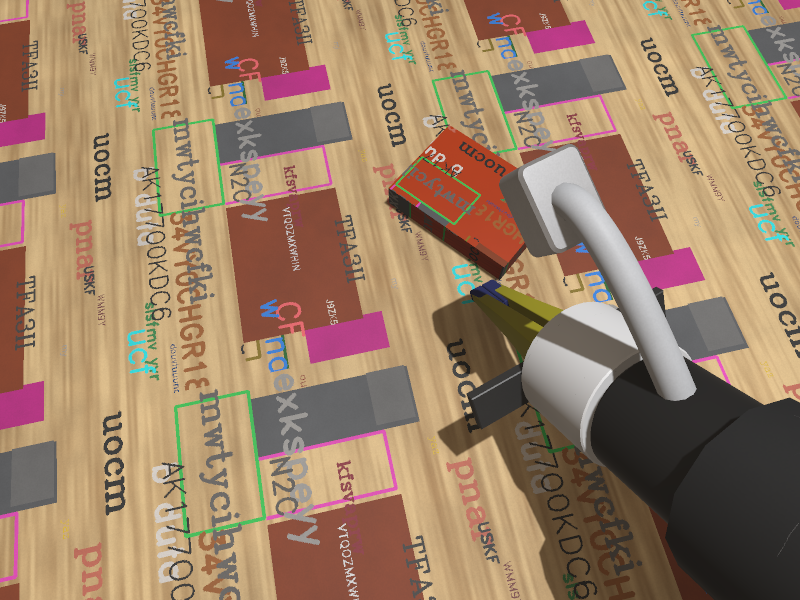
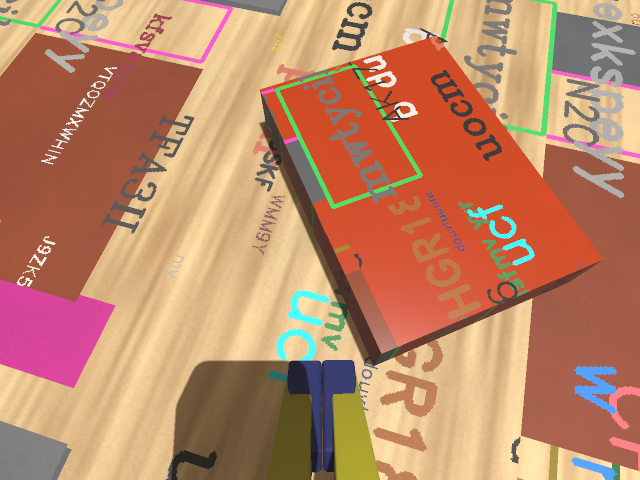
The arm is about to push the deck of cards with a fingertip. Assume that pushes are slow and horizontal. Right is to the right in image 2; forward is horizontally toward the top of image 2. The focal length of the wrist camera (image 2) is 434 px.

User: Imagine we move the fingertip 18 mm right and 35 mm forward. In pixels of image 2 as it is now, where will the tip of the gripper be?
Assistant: (382, 249)

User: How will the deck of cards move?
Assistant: It slides, and turns counterclockwise by about 20° (seen from above).

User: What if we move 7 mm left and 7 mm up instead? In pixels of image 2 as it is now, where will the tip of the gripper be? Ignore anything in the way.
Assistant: (295, 365)
